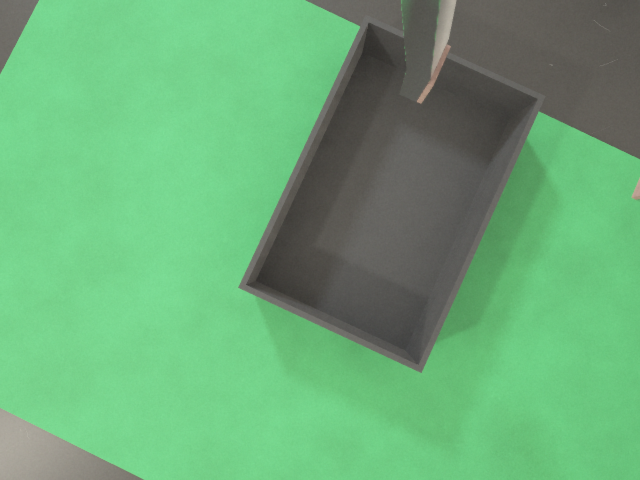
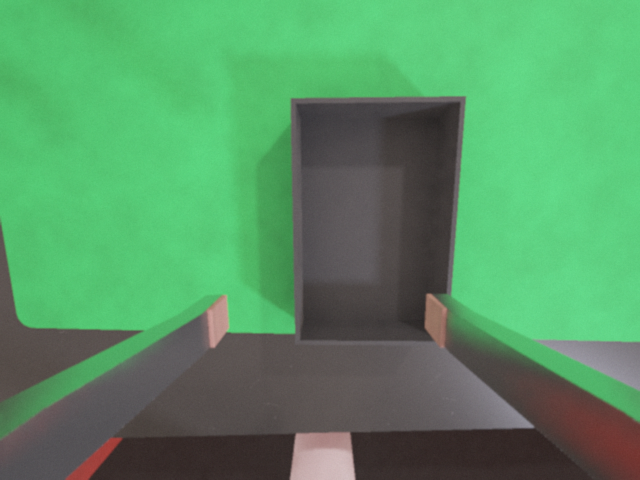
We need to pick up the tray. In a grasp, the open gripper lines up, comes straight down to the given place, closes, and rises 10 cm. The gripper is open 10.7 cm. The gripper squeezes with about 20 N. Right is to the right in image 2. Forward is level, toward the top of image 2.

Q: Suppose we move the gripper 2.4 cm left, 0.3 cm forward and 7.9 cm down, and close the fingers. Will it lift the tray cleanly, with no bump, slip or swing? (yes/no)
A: no

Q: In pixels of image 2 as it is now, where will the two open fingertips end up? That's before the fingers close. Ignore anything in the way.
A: (233, 268) and (361, 267)

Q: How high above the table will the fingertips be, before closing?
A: 4.9 cm

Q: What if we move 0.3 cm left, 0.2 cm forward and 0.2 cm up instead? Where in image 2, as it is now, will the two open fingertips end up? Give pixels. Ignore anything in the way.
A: (220, 309) and (421, 309)

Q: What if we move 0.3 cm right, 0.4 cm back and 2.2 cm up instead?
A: (217, 339) and (447, 339)
